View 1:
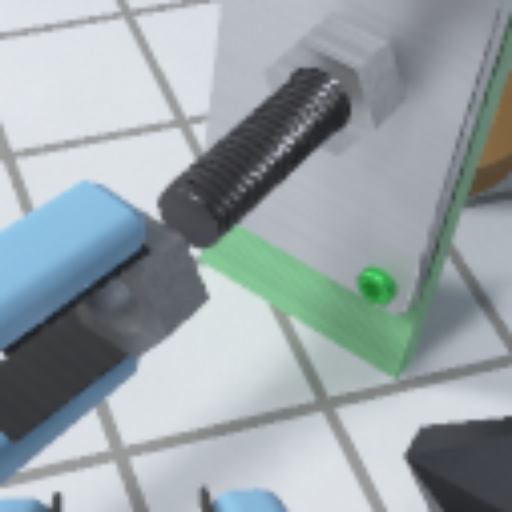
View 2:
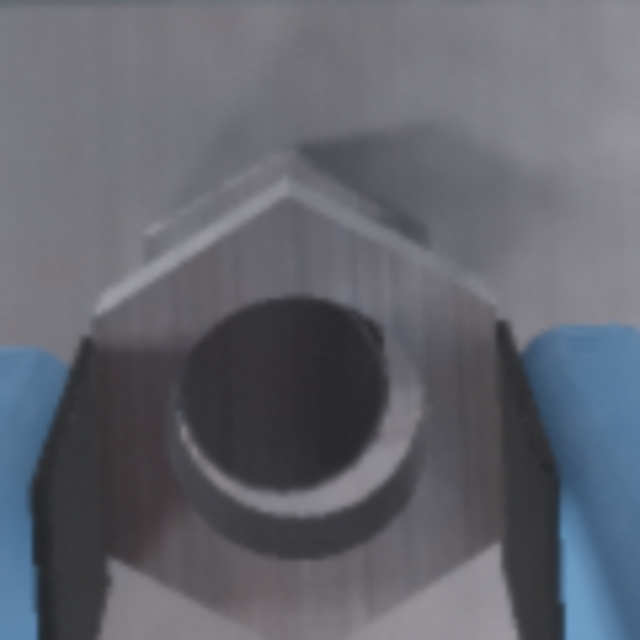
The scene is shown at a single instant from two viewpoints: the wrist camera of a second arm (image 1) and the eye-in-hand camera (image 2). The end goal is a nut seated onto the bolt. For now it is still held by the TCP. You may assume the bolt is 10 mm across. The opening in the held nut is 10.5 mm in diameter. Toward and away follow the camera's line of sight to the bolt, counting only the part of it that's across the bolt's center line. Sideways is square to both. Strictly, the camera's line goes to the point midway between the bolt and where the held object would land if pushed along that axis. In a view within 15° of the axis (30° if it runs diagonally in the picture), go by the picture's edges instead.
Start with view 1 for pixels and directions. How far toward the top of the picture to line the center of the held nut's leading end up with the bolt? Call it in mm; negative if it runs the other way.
1.1
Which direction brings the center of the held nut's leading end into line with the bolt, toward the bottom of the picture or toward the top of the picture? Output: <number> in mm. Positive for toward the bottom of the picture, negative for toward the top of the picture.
-1.1
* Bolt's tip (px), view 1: [186, 219]
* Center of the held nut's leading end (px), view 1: [153, 261]
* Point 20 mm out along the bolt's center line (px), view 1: [85, 310]
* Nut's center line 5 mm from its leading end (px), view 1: [127, 283]
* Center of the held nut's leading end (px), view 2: [297, 393]
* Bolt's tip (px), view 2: [281, 389]
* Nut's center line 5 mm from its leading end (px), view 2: [297, 413]
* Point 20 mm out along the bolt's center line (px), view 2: [275, 457]
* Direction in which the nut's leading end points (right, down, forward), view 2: [0.05, 0.01, 1.00]
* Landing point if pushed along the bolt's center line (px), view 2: [298, 370]
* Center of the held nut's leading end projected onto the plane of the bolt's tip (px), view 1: [191, 227]
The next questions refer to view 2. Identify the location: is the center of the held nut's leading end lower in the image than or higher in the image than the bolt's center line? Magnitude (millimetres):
0.8 mm higher
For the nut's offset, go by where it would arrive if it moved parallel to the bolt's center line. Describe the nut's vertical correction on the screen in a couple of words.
Move it down
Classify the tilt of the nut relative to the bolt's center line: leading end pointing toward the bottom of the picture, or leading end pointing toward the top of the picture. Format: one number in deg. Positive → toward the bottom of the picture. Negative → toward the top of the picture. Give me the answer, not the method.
-2
